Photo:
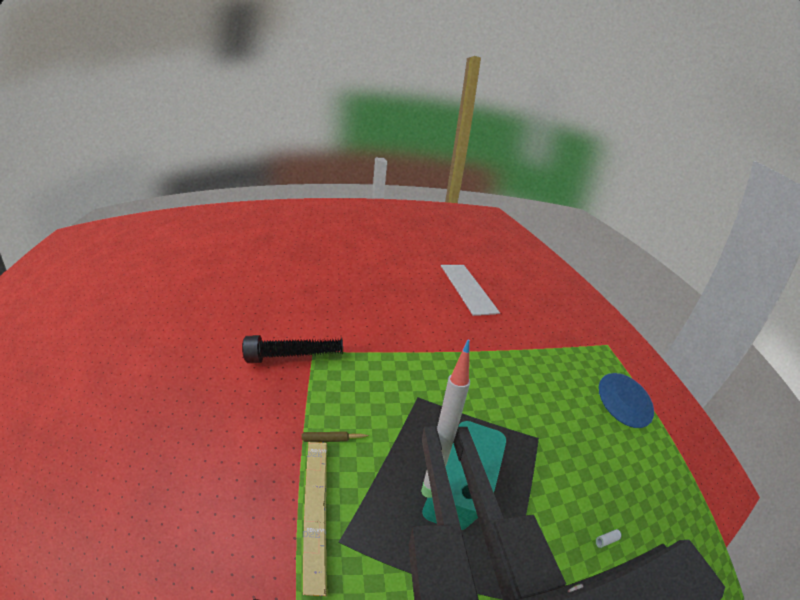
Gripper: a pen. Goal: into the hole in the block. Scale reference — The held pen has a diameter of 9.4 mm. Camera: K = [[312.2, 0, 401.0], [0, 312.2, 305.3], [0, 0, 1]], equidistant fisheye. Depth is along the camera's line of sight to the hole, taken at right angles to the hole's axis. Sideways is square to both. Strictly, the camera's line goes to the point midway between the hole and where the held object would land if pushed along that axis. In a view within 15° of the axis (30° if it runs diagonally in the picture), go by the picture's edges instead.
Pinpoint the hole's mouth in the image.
(469, 491)
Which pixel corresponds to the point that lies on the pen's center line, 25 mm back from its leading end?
(435, 469)
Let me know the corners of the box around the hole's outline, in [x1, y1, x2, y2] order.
[462, 484, 477, 498]
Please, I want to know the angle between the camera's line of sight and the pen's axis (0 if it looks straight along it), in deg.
33
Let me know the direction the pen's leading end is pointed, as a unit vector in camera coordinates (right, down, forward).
[-0.09, 0.91, 0.41]
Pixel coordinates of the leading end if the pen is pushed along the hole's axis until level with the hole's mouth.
(425, 499)
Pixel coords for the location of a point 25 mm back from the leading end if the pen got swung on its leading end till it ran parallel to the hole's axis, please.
(437, 476)
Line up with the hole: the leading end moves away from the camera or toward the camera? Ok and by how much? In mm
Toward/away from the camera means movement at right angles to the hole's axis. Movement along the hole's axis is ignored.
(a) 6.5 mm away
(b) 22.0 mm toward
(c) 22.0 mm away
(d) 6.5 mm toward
c
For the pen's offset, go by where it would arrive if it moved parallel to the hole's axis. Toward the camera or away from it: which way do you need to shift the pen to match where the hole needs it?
Away
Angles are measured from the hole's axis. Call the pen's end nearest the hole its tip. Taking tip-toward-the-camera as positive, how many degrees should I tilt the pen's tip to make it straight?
-9 degrees
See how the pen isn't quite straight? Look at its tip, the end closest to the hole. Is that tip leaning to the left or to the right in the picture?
Right
